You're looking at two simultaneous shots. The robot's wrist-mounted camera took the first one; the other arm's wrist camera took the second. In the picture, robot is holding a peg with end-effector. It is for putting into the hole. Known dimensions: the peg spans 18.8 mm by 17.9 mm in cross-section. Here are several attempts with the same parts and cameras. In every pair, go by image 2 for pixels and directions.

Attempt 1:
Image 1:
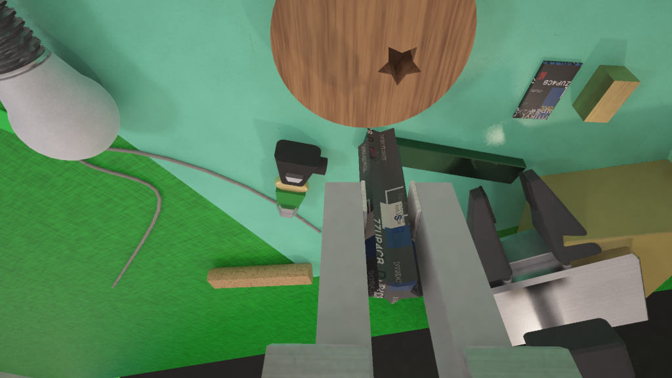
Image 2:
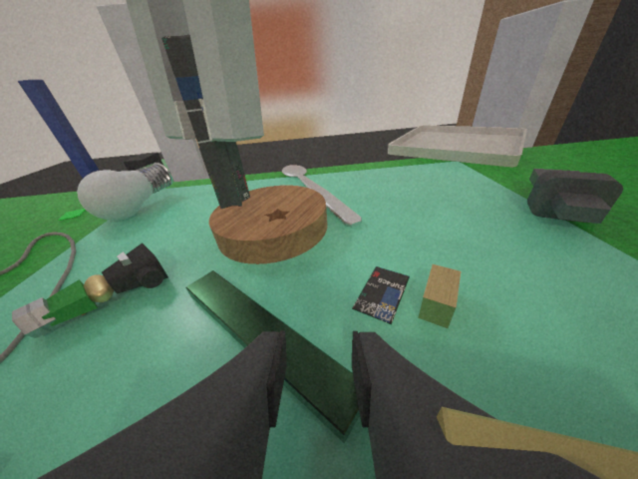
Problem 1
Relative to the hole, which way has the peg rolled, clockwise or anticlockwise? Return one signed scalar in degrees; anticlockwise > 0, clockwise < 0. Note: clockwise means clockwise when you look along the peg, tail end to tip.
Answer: 0.0

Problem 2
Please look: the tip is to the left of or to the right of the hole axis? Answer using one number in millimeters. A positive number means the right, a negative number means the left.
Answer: -24

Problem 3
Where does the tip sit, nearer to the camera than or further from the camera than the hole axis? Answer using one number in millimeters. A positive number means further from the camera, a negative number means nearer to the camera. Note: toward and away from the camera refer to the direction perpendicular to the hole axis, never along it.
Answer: -12

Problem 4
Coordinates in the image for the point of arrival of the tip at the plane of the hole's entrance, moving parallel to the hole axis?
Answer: (243, 231)

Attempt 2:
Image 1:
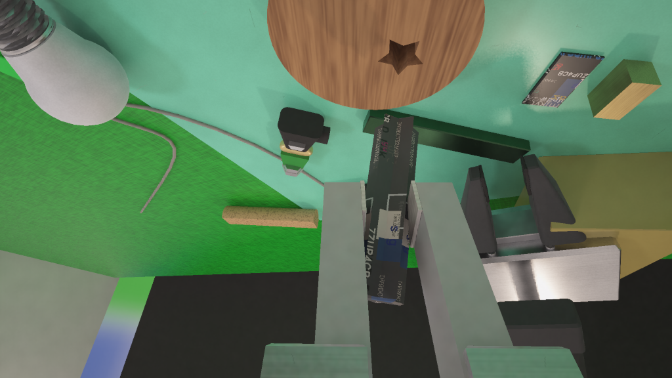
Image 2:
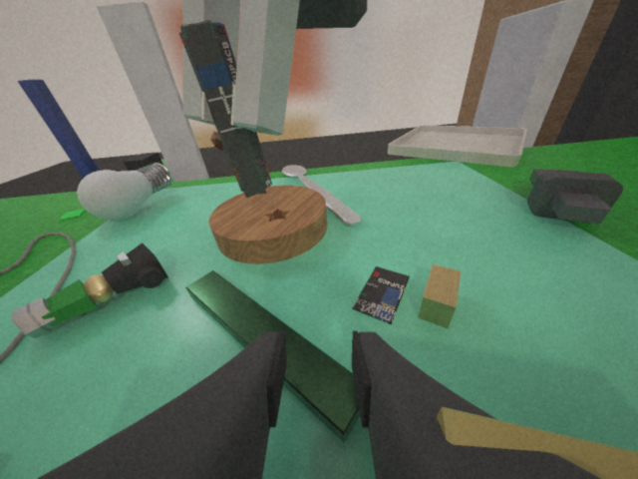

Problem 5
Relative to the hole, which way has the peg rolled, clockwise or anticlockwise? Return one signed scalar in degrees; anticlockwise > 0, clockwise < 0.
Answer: 1.9

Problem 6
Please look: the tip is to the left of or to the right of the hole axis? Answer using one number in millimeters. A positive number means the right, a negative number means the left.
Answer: -9

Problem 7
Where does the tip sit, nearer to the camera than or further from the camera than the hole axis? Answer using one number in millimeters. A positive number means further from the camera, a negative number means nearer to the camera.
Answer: -12

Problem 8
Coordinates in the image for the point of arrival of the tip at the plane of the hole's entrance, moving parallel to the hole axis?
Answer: (265, 225)
